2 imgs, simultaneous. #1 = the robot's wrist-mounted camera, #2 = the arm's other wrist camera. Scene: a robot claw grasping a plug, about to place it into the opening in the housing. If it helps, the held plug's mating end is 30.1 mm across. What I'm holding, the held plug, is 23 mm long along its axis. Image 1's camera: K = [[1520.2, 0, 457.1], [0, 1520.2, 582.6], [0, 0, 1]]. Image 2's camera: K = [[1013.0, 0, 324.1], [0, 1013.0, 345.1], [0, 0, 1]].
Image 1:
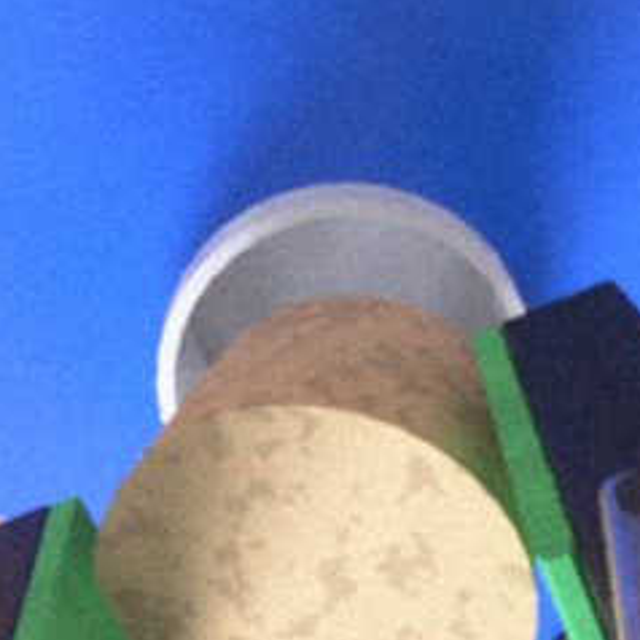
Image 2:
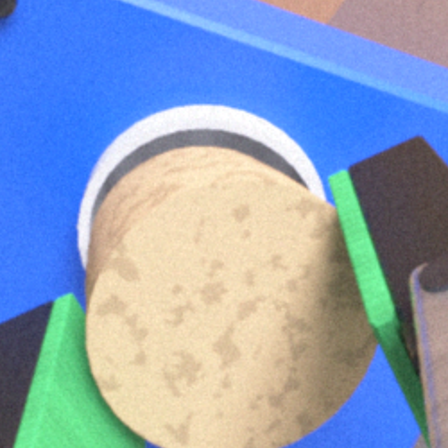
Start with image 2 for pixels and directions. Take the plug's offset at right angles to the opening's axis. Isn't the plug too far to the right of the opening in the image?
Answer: No
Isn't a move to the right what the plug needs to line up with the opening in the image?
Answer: Yes
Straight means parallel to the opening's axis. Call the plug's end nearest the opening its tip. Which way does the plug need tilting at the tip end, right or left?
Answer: Right
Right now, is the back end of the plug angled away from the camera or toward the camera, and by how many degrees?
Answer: Toward the camera, 6 degrees
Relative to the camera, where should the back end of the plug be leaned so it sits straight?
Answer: Away from the camera
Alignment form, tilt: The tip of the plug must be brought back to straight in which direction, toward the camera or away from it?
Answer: The tip must be brought back 6° toward the camera.
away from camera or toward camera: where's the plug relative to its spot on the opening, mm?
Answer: toward camera, 2 mm
